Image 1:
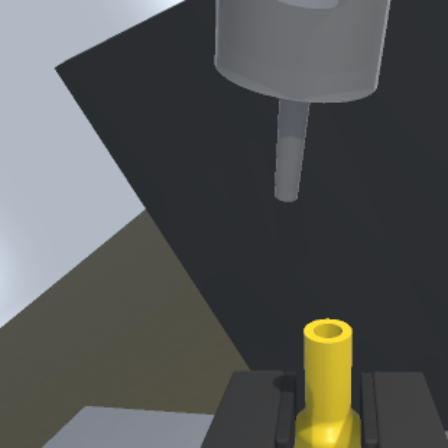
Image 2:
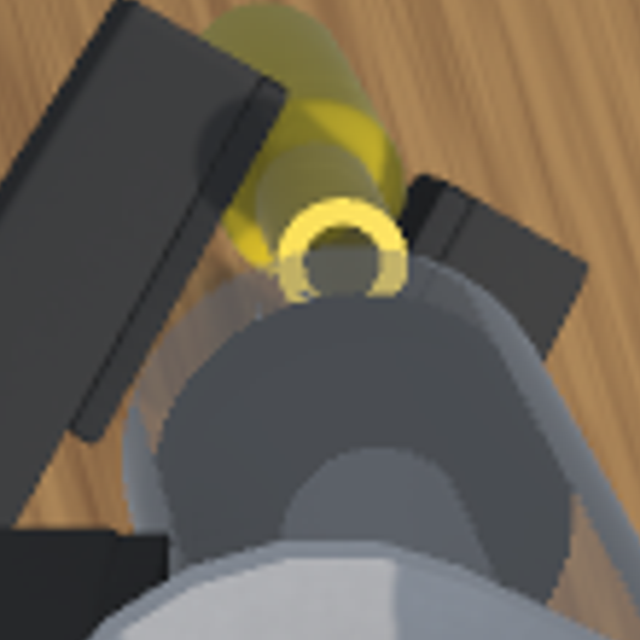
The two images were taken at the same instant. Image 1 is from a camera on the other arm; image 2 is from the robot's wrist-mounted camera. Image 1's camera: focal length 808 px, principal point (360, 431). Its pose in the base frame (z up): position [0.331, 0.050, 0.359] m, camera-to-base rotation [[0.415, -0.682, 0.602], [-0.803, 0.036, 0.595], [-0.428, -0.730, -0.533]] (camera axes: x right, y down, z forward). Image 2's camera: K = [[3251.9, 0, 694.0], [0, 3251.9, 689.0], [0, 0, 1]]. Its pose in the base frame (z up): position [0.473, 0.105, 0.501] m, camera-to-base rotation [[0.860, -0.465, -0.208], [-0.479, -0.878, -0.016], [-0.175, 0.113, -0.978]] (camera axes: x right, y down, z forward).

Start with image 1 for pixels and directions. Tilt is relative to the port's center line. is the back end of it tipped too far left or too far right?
right

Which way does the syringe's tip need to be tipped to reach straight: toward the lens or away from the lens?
Toward the lens, by 5°.

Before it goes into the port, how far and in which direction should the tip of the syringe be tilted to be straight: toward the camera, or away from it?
5° toward the camera

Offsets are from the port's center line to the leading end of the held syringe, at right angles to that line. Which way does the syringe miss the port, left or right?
left
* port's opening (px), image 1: (327, 330)
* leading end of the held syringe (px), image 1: (285, 196)
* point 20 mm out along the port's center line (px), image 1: (327, 218)
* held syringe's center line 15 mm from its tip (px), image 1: (294, 97)
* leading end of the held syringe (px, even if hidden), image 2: (286, 314)
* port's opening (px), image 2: (342, 262)
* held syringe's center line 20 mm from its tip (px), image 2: (346, 464)
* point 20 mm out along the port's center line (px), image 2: (378, 347)
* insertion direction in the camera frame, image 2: [-0.20, -0.36, 0.91]
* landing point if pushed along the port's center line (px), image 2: (252, 216)
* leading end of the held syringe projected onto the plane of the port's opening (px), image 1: (290, 331)
